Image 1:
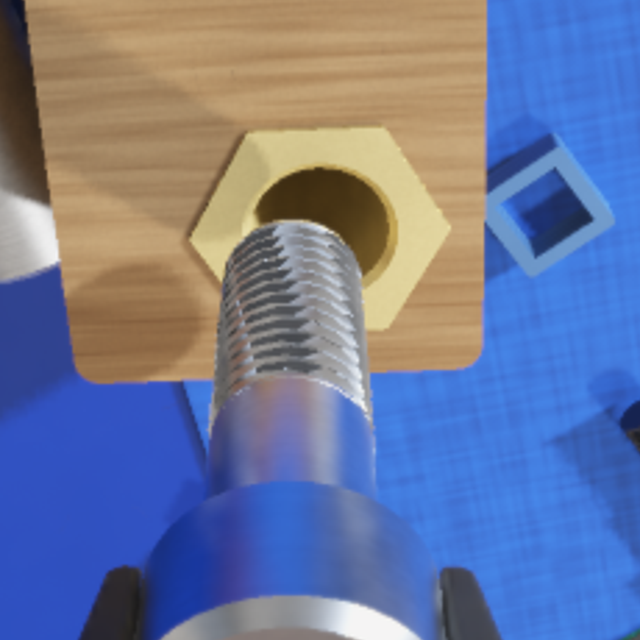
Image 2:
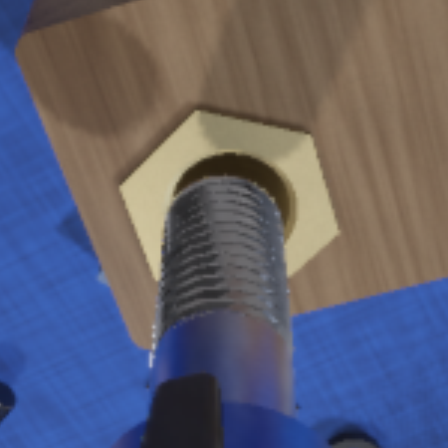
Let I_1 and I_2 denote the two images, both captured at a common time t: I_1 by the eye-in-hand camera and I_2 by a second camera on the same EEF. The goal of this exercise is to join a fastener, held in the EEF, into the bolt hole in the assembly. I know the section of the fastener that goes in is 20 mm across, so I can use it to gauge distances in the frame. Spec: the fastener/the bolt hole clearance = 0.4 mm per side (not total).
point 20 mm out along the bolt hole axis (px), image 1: (322, 301)
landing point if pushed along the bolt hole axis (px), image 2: (223, 189)
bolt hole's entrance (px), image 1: (320, 234)
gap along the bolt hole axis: 13 mm

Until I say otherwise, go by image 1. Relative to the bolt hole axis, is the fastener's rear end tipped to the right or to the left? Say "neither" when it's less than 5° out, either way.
neither
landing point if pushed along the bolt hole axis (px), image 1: (291, 235)
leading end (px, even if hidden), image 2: (223, 226)
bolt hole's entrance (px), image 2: (230, 210)
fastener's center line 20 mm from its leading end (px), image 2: (222, 291)
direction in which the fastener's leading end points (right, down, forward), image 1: [0.01, -0.55, 0.84]

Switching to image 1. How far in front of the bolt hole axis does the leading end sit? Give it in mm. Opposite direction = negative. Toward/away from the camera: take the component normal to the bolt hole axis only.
0

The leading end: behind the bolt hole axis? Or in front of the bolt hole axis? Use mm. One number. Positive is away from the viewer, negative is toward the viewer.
0
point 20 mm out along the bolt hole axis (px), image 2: (230, 269)
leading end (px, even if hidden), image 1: (291, 278)

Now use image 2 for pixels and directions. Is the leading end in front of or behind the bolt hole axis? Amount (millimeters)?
4 mm in front

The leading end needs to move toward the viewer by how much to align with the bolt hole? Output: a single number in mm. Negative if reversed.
-4
